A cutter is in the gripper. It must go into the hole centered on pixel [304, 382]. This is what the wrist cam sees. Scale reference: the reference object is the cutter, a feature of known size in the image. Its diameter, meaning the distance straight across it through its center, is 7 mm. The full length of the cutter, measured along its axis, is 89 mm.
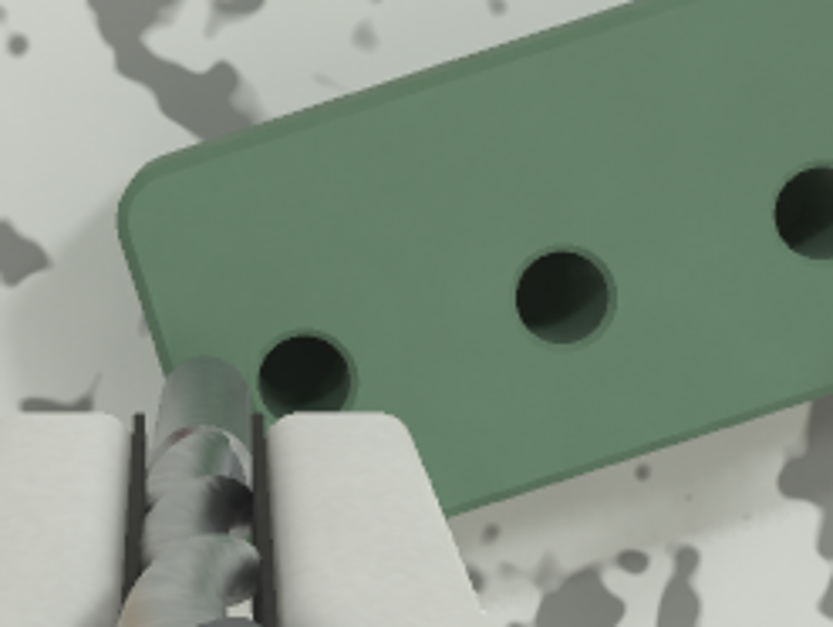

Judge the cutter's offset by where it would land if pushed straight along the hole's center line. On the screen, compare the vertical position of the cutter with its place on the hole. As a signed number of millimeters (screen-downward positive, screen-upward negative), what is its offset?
+1.2 mm
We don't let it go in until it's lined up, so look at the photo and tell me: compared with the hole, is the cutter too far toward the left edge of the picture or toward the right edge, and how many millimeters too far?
Toward the left edge, 7.9 mm
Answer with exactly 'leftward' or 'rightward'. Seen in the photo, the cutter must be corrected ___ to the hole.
rightward
